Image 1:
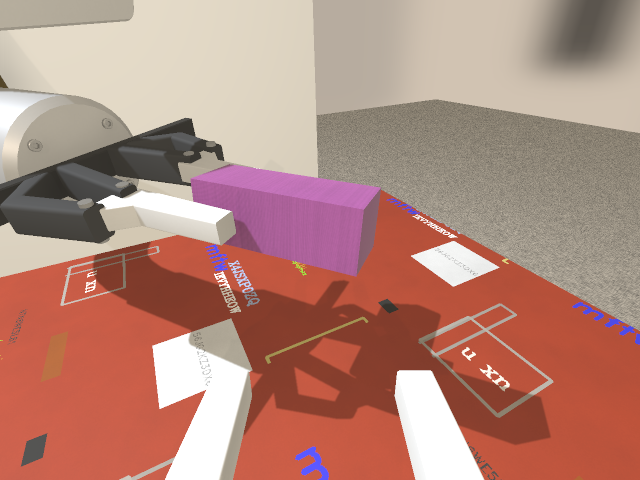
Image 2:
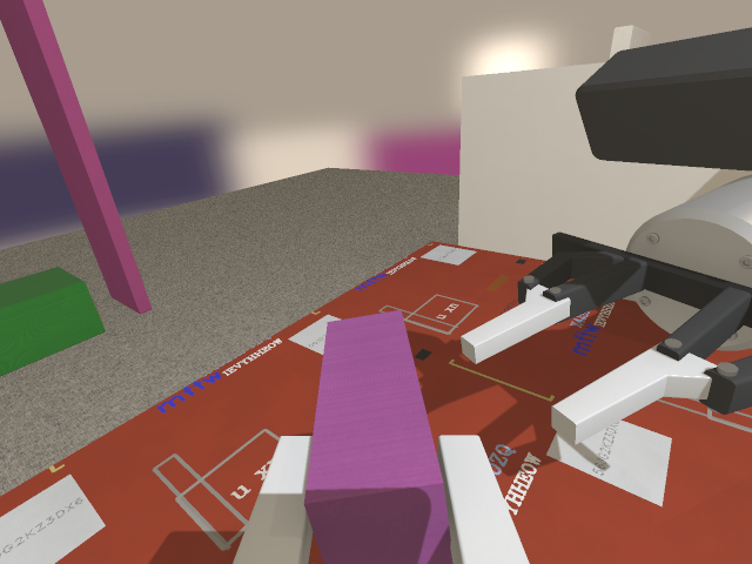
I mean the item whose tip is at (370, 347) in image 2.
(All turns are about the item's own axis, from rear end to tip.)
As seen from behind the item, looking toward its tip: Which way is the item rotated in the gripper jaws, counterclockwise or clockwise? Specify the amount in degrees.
counterclockwise, 9 degrees

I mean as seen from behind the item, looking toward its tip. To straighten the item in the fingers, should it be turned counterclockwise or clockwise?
clockwise

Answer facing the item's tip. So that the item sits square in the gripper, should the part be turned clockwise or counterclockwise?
counterclockwise

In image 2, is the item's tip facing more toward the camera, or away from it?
away
